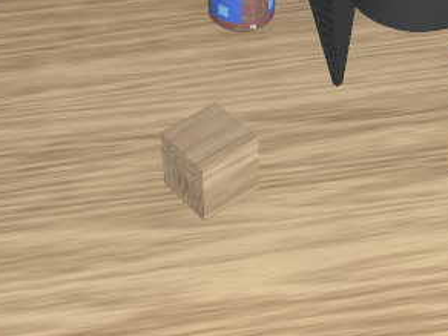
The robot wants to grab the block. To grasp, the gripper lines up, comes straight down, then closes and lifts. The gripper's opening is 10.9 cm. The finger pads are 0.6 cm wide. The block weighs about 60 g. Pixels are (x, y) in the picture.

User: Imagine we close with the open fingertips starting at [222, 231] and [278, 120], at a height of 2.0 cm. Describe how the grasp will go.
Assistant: It slips out as the fingers close.
